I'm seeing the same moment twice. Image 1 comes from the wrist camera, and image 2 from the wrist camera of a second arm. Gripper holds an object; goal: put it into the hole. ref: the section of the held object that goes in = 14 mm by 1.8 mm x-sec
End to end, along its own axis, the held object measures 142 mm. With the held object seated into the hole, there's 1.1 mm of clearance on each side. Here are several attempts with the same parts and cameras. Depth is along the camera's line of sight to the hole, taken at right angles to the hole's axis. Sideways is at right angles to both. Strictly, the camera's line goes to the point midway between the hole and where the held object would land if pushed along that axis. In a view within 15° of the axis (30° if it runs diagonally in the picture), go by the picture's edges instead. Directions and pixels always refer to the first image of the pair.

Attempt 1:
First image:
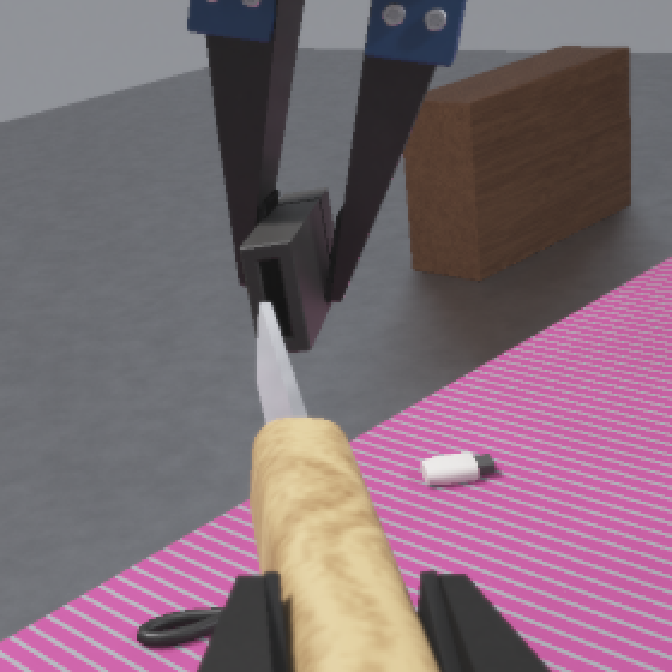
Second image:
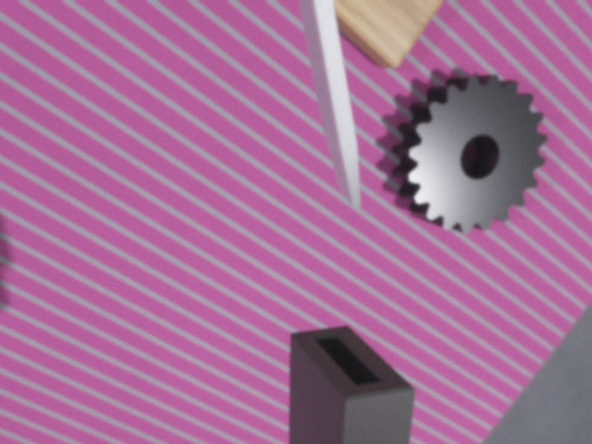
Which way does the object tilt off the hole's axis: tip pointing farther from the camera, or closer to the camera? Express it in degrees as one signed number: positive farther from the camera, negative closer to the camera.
+9
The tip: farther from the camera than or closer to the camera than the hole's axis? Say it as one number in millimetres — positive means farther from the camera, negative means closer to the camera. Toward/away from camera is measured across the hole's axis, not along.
-2
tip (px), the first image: (260, 329)
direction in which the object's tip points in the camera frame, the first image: [-0.03, -0.27, 0.96]

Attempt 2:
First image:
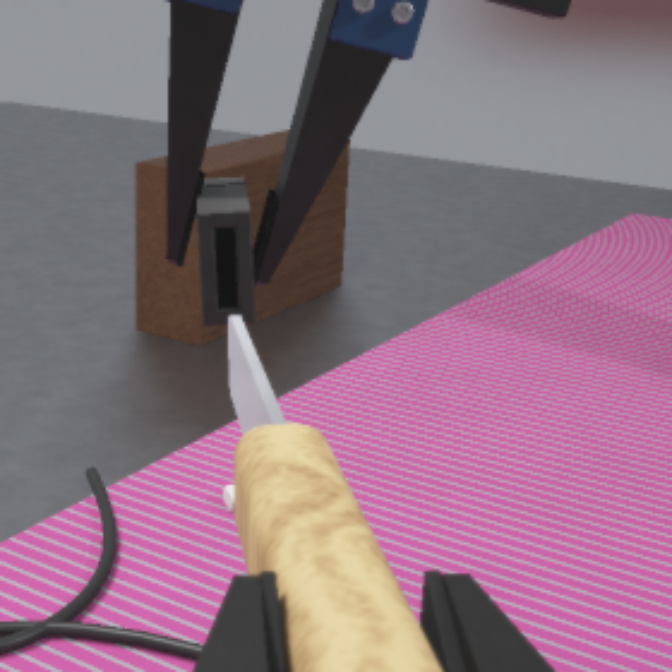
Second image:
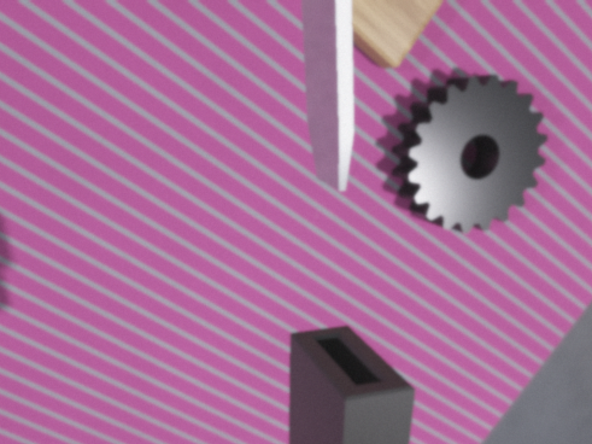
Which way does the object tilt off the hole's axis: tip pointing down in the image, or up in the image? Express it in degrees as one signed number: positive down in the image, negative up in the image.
-1
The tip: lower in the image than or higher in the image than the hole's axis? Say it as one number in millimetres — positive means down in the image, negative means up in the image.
+9
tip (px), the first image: (231, 342)
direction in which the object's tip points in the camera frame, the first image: [-0.08, -0.25, 0.96]

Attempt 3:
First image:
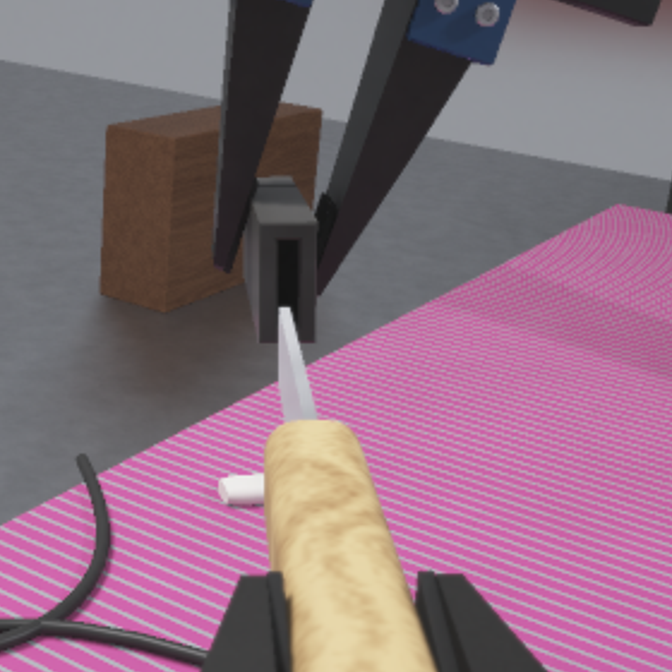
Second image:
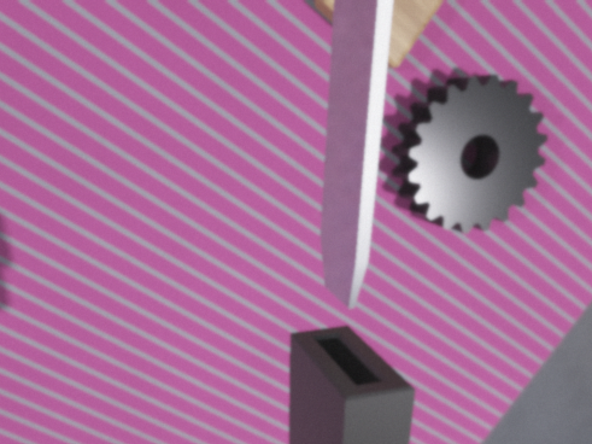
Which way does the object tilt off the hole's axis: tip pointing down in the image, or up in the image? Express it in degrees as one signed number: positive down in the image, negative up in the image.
0
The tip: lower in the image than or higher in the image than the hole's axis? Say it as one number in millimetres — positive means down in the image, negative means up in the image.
+8
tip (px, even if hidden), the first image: (281, 335)
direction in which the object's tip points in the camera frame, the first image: [0.00, -0.27, 0.96]
